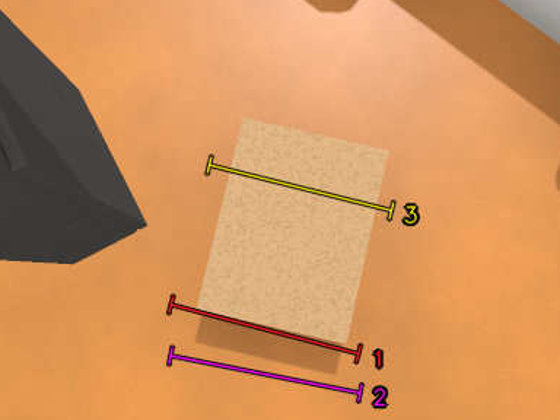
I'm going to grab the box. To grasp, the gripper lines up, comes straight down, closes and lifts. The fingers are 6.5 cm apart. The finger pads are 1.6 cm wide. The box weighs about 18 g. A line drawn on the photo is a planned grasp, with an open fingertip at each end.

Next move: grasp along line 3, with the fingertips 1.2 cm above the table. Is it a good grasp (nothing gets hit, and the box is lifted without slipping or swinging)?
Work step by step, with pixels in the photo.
Open fingertips: (209, 165) and (391, 210)
Way in: clear.
The fingers overlap it by 1.0 cm from their tips.
Width at the pads: 4.9 cm
Once gripped, the pads press on it head-on.
Weight: about 18 g
Center of mass: (293, 231), 1.5 cm horizontally from the middle of where it's gripped
The pads can hold that.
Answer: Yes.
